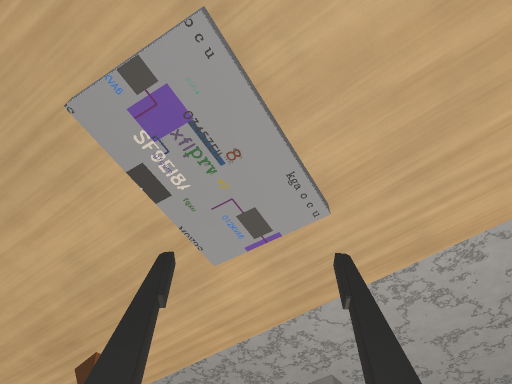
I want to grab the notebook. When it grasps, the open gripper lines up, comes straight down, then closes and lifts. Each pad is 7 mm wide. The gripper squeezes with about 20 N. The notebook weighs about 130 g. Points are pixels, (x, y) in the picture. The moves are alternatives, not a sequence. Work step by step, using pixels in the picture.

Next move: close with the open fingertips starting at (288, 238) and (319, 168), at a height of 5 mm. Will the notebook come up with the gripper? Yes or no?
Way in: clear.
The fingers overlap it by 8 mm from their tips.
They meet a corner or a slope.
That's too steep for friction to hold.
Answer: No

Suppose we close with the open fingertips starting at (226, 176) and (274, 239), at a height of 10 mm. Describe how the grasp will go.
Way in: a finger hits the notebook at (220, 178).
Answer: A finger hits the notebook on the way in.
